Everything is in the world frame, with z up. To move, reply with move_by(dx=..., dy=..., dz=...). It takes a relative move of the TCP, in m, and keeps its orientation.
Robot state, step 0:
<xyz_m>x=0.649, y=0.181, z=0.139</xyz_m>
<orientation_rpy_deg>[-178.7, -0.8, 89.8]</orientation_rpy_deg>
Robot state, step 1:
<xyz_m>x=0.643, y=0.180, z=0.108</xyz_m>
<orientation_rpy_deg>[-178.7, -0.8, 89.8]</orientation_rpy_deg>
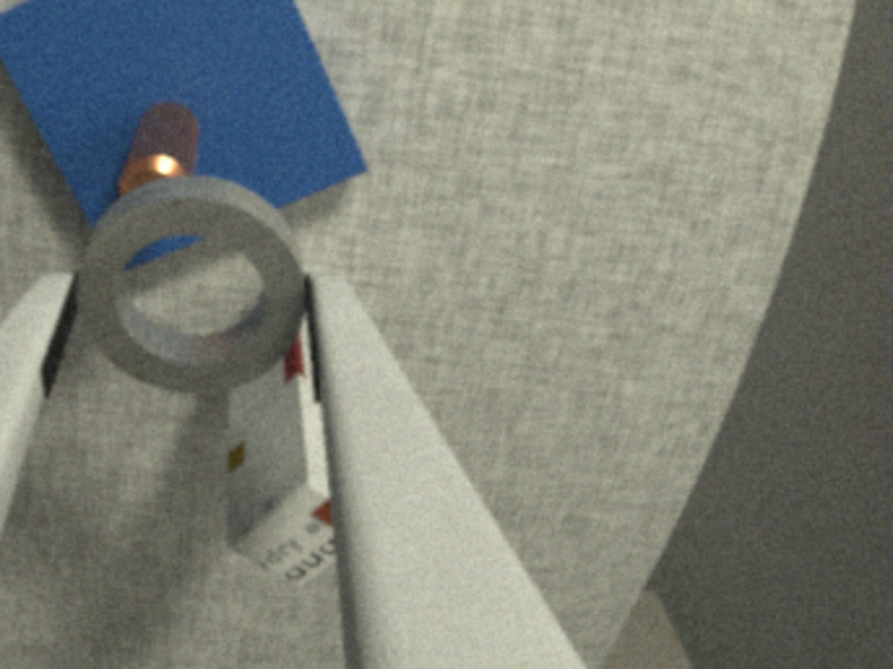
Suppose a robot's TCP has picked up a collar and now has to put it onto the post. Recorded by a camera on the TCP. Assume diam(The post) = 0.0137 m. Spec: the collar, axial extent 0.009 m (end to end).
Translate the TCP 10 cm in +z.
move_by(dx=0.000, dy=0.000, dz=0.100)
